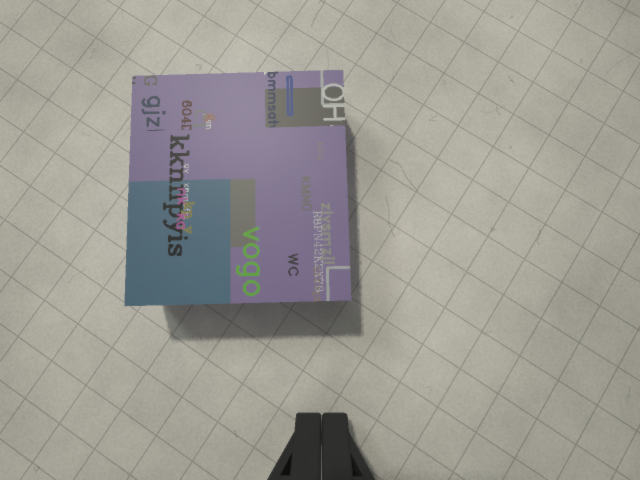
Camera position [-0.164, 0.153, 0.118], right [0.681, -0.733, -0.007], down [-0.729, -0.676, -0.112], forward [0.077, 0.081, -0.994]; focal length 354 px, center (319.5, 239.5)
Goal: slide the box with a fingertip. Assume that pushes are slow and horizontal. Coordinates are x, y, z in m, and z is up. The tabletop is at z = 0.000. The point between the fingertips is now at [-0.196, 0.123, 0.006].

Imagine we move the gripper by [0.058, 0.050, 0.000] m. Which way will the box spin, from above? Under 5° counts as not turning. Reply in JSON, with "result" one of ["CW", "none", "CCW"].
{"result": "CCW"}
